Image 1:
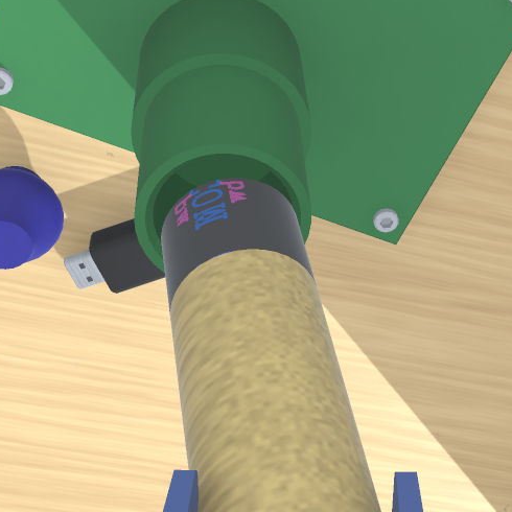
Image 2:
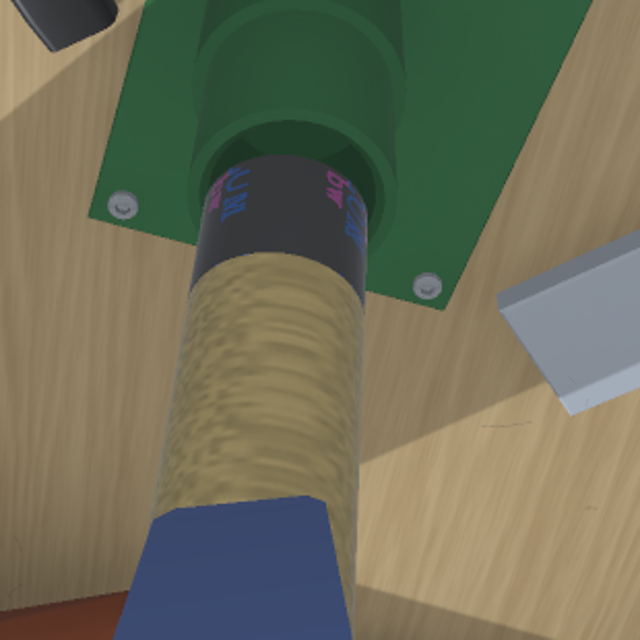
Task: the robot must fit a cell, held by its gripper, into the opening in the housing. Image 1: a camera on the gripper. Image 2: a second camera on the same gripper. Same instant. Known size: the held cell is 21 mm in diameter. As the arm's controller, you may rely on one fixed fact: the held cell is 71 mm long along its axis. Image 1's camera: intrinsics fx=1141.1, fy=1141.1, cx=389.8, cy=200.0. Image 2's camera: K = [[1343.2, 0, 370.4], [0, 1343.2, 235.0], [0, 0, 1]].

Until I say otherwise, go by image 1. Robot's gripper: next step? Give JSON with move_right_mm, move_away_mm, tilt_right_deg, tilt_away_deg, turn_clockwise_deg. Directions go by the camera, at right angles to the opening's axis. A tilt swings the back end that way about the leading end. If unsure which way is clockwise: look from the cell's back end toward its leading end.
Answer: {"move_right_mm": -0.9, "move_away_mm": -0.9, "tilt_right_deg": -6, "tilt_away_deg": -2, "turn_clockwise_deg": 0}
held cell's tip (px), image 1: [230, 233]
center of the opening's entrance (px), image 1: [223, 220]
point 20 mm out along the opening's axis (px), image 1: [225, 298]
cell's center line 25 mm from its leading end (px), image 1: [251, 340]
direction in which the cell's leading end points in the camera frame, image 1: [-0.23, -0.56, 0.79]
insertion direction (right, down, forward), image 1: [-0.13, -0.53, 0.84]
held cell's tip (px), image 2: [285, 216]
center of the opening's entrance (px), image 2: [292, 199]
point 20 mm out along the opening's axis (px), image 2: [286, 296]
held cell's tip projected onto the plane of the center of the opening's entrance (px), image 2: [286, 206]
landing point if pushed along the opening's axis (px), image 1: [229, 224]

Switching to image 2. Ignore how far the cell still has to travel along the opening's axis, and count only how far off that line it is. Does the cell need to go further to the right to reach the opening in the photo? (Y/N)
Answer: Y

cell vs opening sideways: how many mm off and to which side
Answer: 0.7 mm, left
